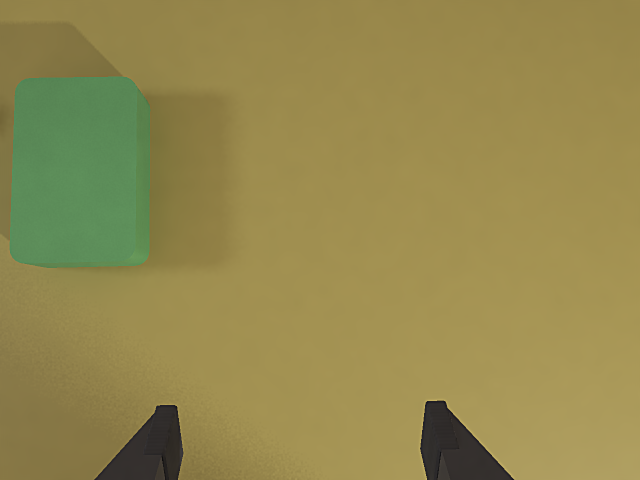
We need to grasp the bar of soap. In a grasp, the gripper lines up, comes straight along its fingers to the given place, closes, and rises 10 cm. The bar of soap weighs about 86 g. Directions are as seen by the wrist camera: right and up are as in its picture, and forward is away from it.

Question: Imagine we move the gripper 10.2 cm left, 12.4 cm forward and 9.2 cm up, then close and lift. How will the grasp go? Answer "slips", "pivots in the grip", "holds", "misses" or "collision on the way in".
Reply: holds

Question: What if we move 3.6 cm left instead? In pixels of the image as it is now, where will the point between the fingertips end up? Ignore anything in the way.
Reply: (163, 427)

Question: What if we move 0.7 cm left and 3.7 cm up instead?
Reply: (276, 283)
